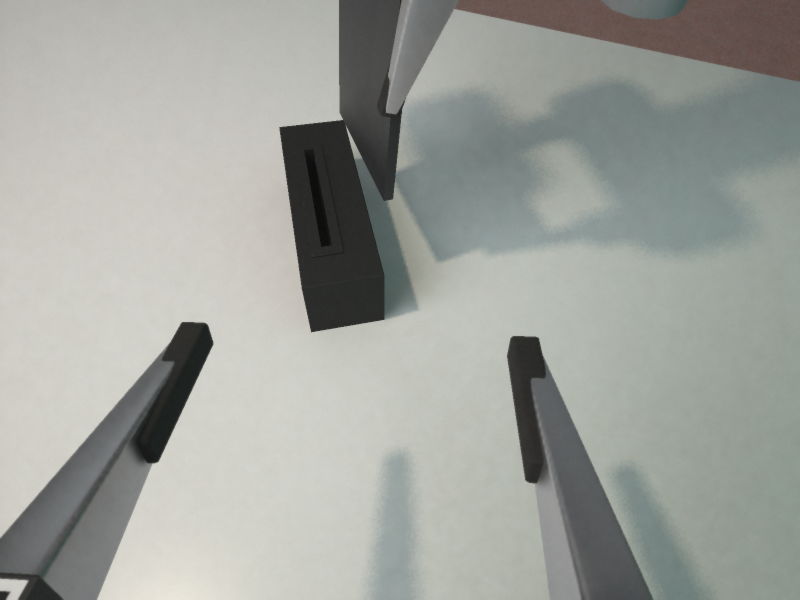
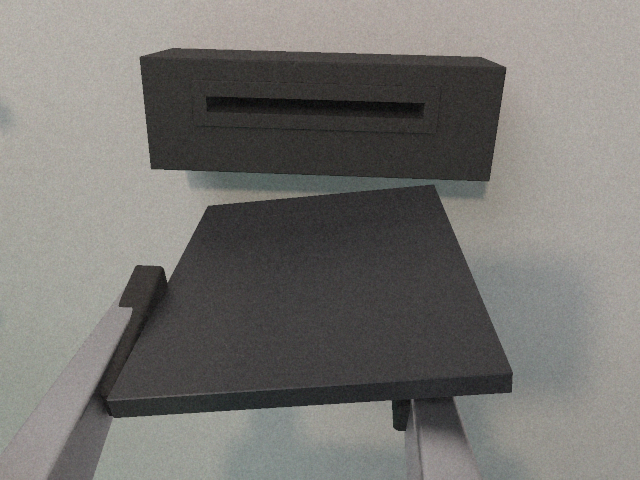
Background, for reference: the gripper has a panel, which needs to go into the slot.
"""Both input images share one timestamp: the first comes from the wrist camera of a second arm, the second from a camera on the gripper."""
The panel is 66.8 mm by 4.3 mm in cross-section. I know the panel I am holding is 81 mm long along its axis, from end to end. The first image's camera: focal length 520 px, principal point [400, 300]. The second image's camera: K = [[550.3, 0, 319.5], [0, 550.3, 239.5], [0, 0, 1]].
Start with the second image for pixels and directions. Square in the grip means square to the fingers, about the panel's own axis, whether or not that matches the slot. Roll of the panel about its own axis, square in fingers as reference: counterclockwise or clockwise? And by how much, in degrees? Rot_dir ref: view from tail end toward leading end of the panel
counterclockwise, 8°
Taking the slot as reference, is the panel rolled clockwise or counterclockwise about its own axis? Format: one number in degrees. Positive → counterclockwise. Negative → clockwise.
8
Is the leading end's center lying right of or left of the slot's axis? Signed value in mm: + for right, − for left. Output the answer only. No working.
3
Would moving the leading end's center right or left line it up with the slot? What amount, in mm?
left, 3 mm
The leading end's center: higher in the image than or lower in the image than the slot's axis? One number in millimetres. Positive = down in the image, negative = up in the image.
24
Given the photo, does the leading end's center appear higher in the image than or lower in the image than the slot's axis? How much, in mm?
lower, 24 mm
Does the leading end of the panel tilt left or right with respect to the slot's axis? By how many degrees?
left, 1°
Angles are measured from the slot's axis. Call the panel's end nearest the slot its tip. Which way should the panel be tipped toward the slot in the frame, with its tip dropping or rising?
dropping
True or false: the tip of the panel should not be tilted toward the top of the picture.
True
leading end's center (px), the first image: [364, 152]
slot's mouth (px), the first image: [316, 194]
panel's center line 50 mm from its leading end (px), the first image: [368, 45]
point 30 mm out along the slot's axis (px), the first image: [309, 142]
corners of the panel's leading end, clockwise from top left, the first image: [339, 112], [347, 111], [393, 199], [383, 201]
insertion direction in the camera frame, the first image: [-0.03, 0.58, 0.81]
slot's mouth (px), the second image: [314, 107]
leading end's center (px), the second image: [319, 201]
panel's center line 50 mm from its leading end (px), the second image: [313, 293]
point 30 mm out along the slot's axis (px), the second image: [307, 127]
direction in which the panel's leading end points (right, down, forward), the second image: [0.03, -0.46, 0.89]
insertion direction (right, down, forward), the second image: [0.05, -0.40, 0.92]
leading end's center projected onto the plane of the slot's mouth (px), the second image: [322, 182]
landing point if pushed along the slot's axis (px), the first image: [365, 183]
